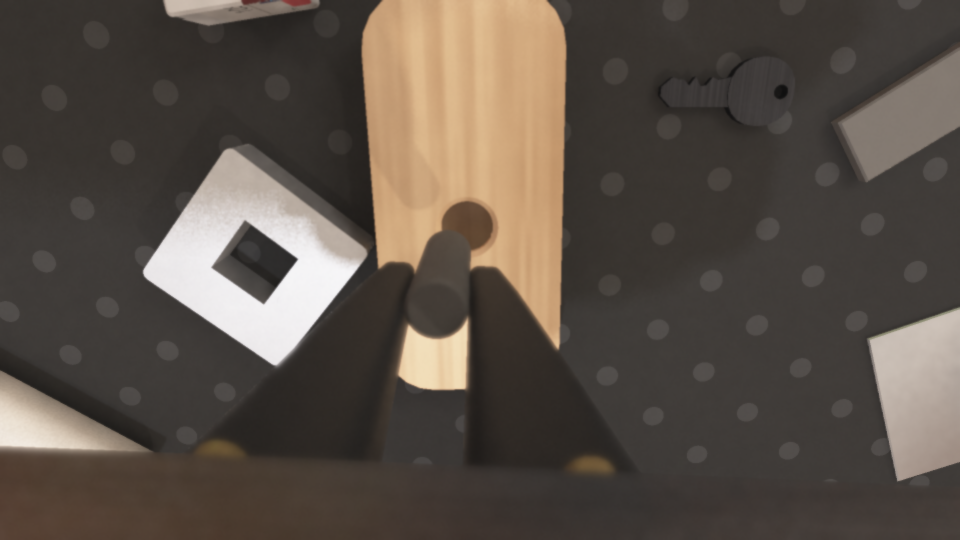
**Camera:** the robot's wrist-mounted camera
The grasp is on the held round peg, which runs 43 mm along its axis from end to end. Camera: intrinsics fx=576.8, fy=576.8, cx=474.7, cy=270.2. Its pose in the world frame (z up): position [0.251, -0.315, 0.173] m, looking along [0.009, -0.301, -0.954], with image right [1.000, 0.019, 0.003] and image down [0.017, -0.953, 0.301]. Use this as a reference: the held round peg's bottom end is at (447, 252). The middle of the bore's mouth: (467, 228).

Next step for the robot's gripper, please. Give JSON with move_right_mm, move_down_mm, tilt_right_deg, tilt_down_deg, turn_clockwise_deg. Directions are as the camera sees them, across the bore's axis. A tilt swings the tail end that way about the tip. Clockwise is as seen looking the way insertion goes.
{"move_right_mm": 4.6, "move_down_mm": -2.5, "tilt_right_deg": 0, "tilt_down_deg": 2, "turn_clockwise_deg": 0}
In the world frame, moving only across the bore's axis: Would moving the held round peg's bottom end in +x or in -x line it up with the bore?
+x
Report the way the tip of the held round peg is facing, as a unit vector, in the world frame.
[0.01, -0.03, -1.00]
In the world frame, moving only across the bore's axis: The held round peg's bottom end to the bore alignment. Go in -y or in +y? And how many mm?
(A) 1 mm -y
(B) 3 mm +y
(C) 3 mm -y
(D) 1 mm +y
B
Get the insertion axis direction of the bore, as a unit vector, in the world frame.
[0.00, 0.00, -1.00]
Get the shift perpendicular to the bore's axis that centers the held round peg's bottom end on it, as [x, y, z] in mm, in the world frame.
[4.5, 2.5, 0.0]
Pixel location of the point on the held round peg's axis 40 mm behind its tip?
(437, 305)
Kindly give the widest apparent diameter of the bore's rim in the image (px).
53 px
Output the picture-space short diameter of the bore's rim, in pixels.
51 px
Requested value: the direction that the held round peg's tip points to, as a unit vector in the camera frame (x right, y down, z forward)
[0.00, -0.27, 0.96]
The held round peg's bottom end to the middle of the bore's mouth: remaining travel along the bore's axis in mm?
Hard to tell when looking along the axis: about 6 to 23 mm. A look from the side would settle it.
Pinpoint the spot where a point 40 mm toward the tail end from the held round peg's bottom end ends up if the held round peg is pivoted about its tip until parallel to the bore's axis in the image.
(438, 312)
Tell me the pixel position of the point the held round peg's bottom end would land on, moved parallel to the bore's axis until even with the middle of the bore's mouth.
(450, 236)
